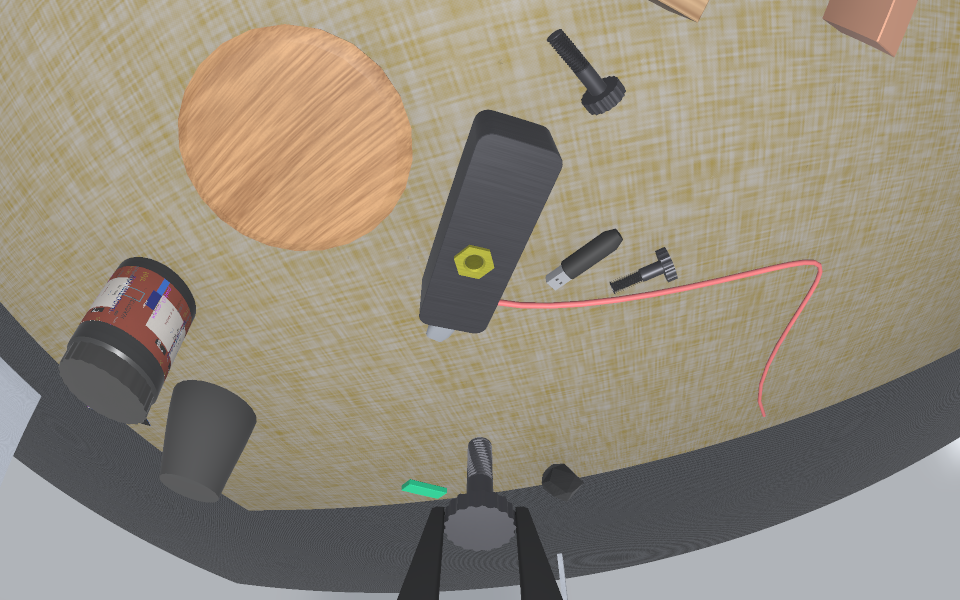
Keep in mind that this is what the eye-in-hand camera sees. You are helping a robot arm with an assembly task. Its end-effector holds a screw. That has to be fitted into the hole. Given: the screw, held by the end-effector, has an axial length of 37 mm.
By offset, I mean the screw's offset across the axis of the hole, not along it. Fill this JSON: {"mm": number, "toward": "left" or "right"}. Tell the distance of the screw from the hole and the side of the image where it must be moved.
{"mm": 1, "toward": "right"}
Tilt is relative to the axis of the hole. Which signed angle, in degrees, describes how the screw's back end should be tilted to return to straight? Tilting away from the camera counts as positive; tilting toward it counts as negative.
+23°
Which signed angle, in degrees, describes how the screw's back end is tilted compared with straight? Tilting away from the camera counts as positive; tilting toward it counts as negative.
-23°
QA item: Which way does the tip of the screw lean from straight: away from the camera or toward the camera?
The tip leans 23° away from the camera.
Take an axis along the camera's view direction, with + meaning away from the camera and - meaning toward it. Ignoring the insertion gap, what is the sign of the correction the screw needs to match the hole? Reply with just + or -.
-
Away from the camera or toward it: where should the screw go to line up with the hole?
Toward it
